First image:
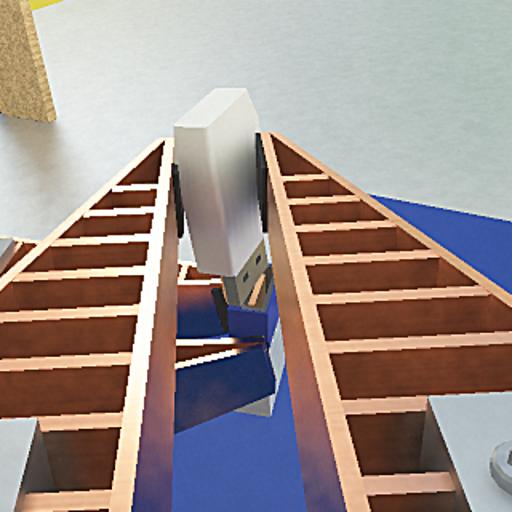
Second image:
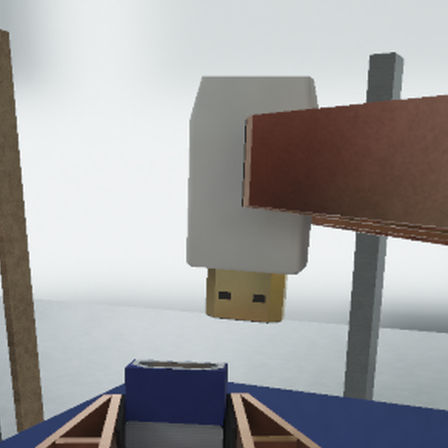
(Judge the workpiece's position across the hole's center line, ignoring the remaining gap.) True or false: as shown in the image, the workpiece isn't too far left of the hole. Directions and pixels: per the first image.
False

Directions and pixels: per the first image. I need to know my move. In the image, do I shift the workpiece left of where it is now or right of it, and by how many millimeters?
Right of it, 2.4 mm

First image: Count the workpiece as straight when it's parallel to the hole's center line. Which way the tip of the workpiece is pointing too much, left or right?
It points too much to the right.

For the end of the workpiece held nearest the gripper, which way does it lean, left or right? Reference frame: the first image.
left

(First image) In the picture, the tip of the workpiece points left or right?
right

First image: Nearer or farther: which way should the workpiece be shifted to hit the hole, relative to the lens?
Farther

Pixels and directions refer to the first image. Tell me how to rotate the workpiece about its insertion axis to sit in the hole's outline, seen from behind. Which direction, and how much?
Counterclockwise, 11 degrees
